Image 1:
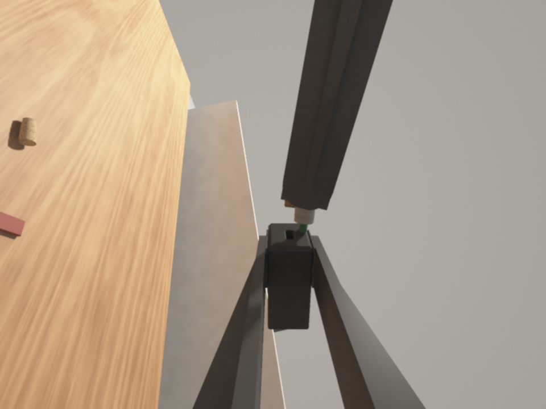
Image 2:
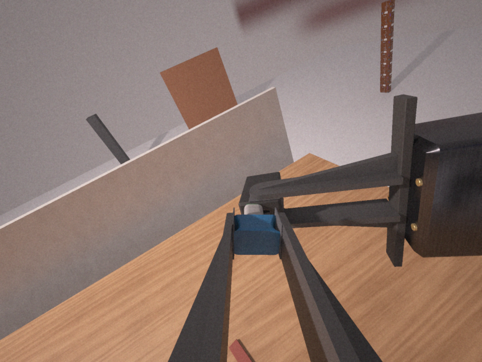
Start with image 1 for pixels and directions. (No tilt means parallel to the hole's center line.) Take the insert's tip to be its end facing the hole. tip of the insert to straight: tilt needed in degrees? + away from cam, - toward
-9°
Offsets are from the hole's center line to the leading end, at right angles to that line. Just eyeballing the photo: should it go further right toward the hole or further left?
It should go further left.
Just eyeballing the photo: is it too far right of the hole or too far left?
It's too far right.
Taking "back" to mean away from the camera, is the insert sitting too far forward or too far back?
too far back
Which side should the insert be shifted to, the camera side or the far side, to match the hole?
The camera side, 7 mm.
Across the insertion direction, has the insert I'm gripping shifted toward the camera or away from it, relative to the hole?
It has shifted away from the camera.
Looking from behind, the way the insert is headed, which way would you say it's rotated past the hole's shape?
Clockwise.
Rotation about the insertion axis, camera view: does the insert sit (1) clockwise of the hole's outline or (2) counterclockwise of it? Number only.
1
